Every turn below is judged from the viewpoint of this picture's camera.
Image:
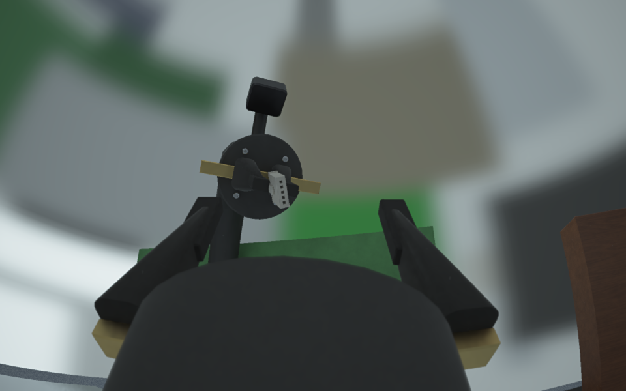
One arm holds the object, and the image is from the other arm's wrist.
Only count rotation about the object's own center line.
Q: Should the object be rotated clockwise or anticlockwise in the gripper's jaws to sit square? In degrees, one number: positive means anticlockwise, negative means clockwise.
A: -21
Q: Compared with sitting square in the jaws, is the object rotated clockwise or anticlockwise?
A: anticlockwise
